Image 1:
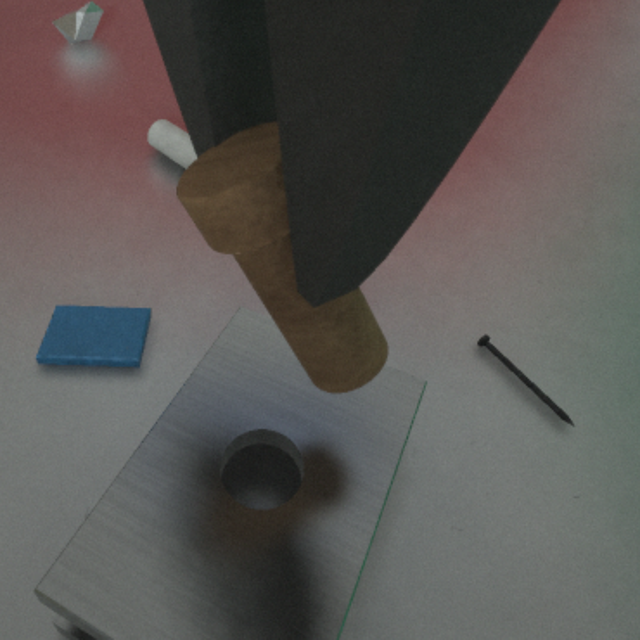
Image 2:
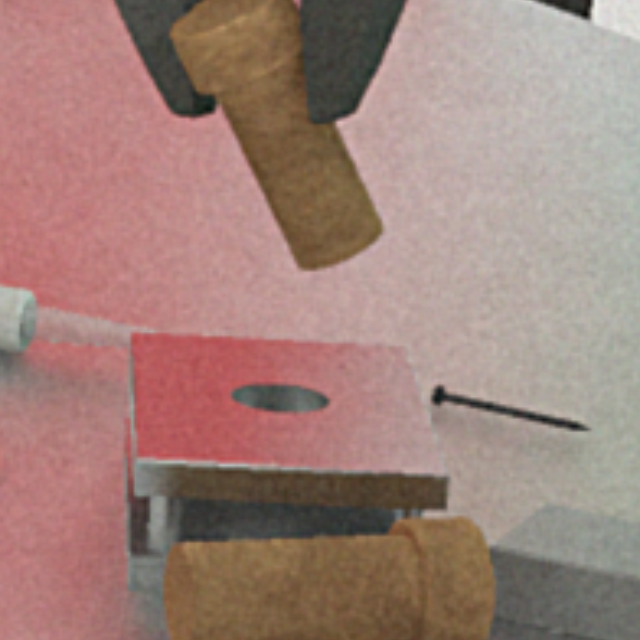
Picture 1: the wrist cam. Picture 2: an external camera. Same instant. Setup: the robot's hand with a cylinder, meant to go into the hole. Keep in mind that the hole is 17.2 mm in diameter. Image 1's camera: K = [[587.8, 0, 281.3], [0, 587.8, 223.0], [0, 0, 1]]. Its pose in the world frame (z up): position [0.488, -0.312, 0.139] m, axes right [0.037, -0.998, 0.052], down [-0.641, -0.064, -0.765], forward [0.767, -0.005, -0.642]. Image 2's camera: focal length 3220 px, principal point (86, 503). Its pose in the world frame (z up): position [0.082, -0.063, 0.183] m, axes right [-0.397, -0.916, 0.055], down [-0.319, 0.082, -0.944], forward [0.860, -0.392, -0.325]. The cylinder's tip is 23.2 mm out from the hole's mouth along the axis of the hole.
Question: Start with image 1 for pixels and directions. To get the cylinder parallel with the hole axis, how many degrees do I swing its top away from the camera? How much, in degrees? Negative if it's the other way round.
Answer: -4
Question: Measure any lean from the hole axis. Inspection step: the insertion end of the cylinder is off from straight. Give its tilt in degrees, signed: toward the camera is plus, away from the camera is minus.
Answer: 4°
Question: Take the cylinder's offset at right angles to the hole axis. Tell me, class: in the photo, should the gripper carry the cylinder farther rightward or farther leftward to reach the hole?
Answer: It should carry it farther leftward.
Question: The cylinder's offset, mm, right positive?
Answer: 14 mm
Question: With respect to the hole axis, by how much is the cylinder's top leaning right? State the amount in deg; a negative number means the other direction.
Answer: -29
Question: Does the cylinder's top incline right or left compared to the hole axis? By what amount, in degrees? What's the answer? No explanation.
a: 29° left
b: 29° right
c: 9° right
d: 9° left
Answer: a
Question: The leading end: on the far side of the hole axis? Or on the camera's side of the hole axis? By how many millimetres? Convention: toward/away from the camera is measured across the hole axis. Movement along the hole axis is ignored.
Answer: far side, 13 mm
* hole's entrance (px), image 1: (262, 467)
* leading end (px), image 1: (347, 358)
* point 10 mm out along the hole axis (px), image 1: (263, 441)
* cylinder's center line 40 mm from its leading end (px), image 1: (255, 195)
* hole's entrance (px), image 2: (280, 398)
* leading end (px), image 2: (340, 245)
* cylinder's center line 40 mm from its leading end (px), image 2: (244, 44)
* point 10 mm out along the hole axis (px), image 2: (284, 341)
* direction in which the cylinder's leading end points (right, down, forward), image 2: [0.43, 0.82, 0.37]
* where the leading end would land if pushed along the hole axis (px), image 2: (329, 373)
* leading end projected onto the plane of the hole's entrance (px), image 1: (334, 423)
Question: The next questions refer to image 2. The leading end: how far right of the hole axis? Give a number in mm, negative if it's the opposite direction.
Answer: 8
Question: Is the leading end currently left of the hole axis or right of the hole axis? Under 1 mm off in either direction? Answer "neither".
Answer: right
